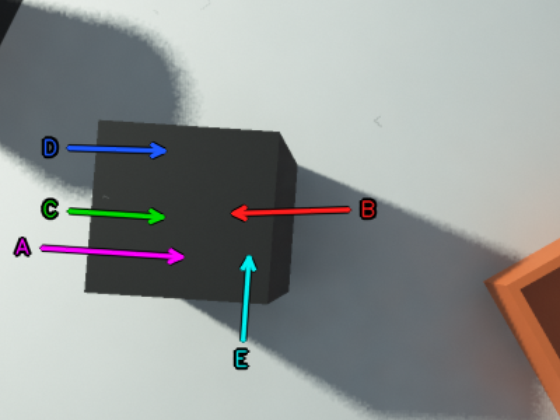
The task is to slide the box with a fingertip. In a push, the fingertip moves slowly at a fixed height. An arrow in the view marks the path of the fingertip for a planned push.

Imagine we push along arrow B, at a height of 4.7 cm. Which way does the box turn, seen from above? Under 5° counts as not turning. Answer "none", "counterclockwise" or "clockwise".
none
